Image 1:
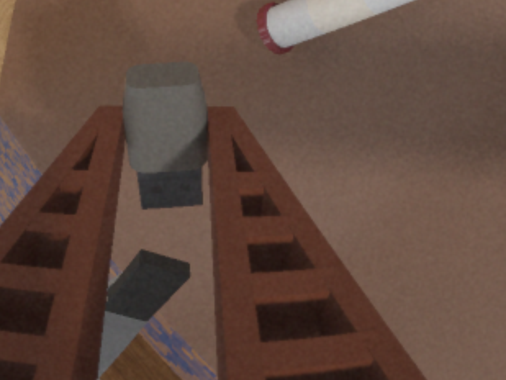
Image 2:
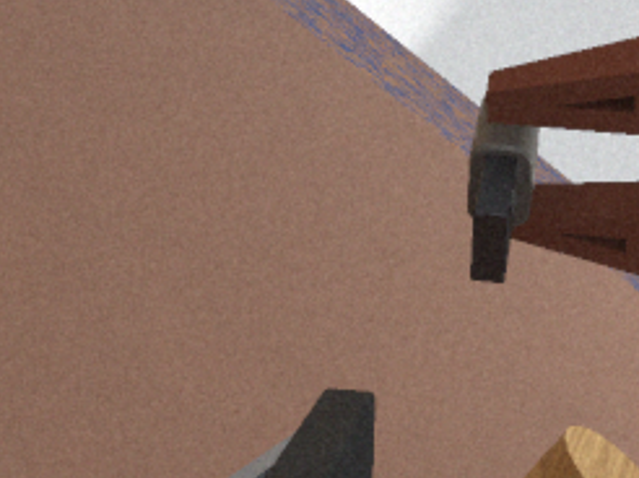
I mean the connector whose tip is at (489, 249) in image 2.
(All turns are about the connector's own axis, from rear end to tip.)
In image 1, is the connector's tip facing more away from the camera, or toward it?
Away
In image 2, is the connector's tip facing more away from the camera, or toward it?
Toward
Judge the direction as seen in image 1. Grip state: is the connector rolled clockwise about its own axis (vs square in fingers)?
No
